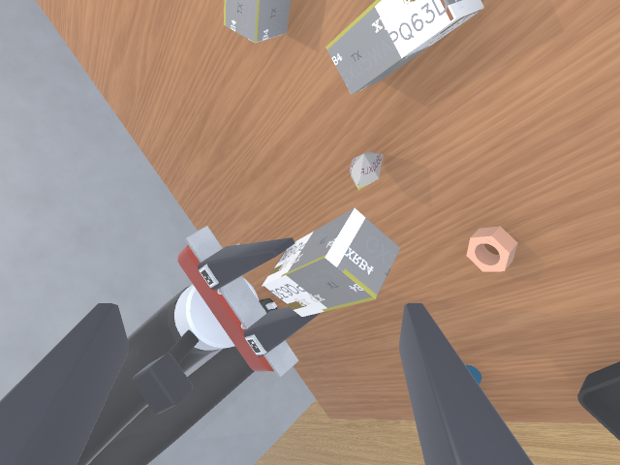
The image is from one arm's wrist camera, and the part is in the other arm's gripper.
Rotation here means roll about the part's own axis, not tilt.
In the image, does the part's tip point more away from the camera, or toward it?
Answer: Toward
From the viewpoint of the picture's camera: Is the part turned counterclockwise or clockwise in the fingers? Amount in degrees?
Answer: Counterclockwise, 19°
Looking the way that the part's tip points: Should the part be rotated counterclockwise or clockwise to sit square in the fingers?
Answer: Counterclockwise
